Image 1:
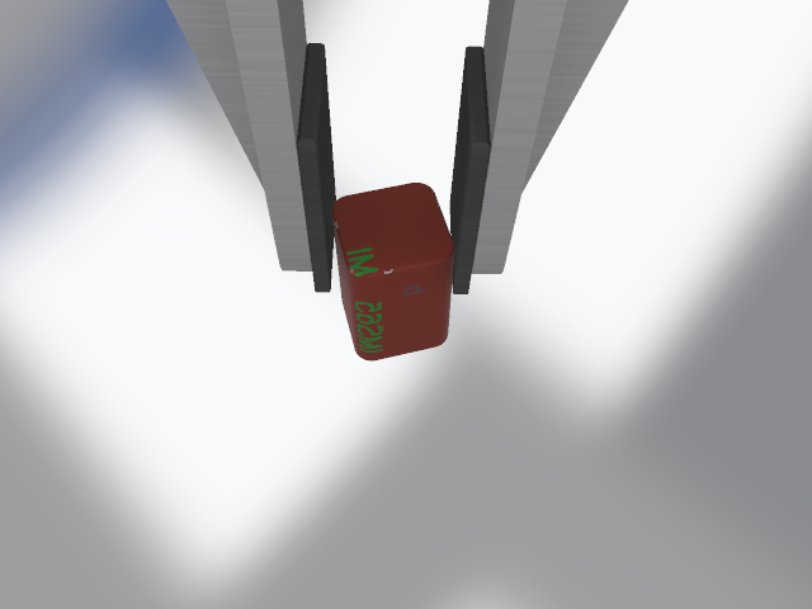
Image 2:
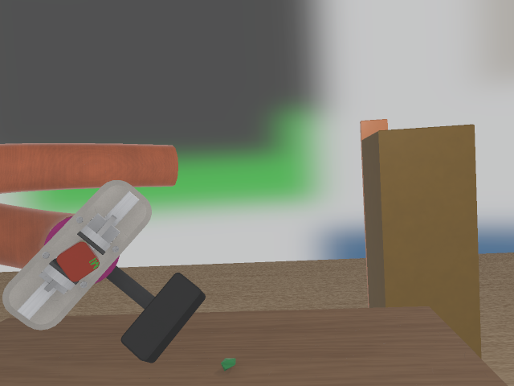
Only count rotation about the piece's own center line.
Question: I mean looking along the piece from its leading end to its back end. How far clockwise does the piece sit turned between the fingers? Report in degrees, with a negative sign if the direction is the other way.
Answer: +15
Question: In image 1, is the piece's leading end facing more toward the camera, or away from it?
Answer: Away
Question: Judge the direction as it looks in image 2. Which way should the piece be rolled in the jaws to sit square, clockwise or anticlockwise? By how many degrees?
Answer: Anticlockwise, 15°
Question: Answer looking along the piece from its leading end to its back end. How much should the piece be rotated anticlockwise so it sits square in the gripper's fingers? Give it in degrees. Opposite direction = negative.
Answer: +15
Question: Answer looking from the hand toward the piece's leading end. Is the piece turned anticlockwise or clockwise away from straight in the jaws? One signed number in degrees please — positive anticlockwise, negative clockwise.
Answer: +15
